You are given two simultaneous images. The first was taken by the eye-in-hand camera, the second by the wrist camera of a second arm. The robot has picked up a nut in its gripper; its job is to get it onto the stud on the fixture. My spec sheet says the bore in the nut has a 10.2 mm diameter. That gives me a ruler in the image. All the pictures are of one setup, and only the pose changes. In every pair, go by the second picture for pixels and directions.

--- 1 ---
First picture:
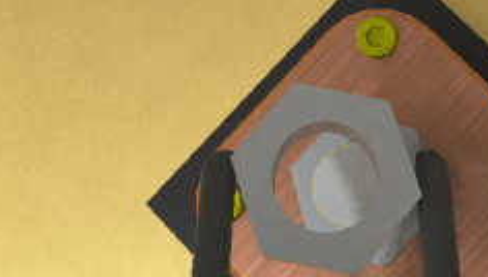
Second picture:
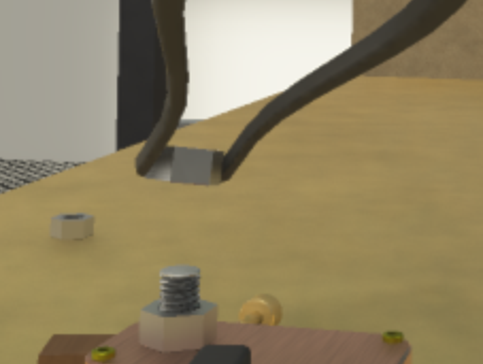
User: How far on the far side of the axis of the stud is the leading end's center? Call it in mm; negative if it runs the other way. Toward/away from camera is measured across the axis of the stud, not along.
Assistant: 0
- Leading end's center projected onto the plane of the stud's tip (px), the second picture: (180, 269)
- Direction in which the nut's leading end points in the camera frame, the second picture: [-0.10, 0.99, -0.14]

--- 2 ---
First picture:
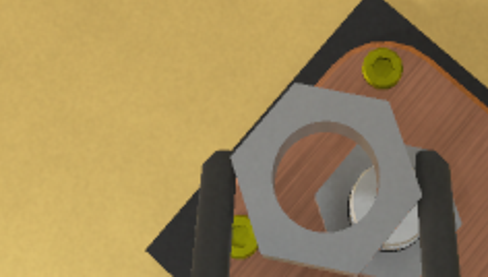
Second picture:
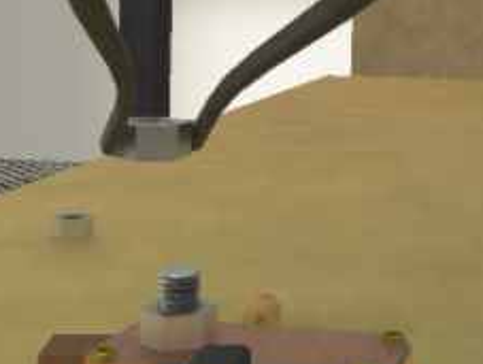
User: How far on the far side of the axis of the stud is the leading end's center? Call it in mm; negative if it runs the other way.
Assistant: -3
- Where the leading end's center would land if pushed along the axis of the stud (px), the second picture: (149, 273)
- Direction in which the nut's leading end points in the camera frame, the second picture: [-0.03, 1.00, 0.02]

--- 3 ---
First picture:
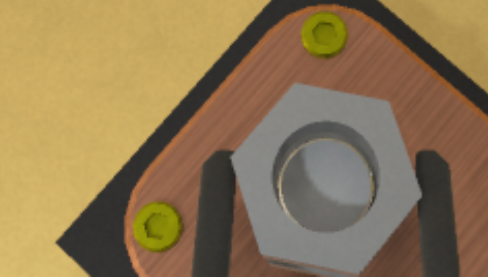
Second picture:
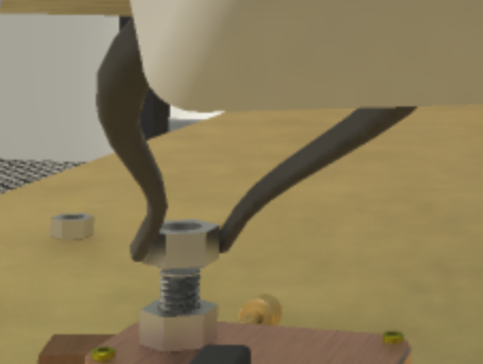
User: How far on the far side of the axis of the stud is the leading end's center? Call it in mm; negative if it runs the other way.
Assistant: 0
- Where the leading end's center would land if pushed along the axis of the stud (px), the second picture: (180, 269)
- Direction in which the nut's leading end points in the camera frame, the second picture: [-0.03, 1.00, 0.02]

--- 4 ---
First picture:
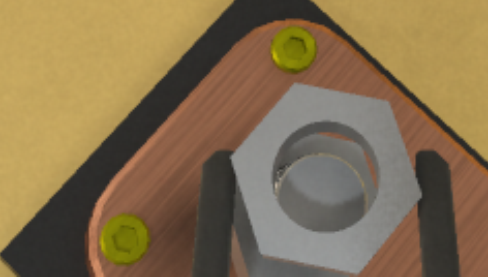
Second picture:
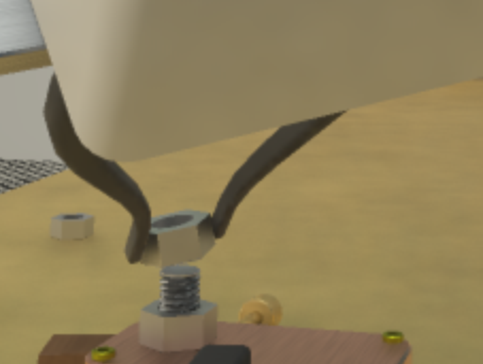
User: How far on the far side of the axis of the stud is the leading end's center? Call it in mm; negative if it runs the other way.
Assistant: 1
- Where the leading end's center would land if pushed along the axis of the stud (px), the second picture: (177, 268)
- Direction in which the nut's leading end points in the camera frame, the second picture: [0.13, 0.98, 0.13]
